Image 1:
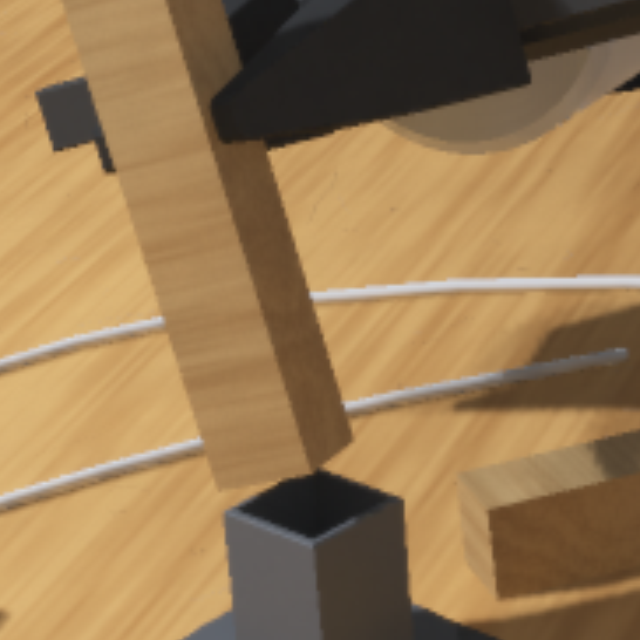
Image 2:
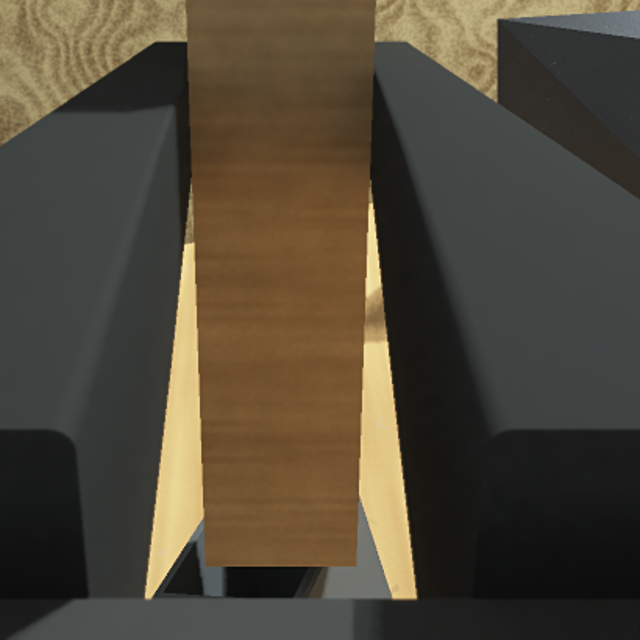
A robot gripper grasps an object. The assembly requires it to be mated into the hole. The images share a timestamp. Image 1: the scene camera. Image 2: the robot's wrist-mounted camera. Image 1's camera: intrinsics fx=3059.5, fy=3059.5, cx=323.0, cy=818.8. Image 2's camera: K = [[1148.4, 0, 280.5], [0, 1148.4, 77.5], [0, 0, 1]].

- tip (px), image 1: (286, 466)
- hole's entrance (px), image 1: (312, 503)
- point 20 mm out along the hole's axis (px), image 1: (302, 391)
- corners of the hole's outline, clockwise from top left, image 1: (235, 509), (312, 469), (390, 498), (313, 539)
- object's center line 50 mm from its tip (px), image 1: (194, 167)
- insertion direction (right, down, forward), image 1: [0.08, 0.84, 0.54]
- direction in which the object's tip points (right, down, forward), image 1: [0.29, 0.91, 0.31]
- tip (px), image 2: (280, 510)
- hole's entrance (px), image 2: (255, 544)
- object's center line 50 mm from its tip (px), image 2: (280, 144)
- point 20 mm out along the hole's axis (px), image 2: (207, 409)
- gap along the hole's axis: 5 mm
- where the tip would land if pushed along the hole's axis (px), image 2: (293, 545)
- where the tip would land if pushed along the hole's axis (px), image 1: (289, 495)
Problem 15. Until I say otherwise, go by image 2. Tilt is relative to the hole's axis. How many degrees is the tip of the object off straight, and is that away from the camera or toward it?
12°, away from the camera
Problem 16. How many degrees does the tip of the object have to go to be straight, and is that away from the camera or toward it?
12°, toward the camera
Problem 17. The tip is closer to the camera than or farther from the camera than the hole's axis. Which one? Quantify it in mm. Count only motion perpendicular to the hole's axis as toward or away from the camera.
closer, 3 mm
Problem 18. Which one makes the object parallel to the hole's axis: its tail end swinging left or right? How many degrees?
left, 14 deg
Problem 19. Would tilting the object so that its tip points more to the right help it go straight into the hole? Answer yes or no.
yes
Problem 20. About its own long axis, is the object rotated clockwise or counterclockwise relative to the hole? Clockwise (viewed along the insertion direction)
counterclockwise
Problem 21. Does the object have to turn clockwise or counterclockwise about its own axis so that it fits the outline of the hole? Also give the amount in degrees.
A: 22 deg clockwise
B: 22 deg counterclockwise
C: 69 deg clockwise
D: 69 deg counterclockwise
A
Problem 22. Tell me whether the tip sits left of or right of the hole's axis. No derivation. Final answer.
right
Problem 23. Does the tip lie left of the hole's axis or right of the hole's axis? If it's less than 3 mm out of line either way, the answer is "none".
right
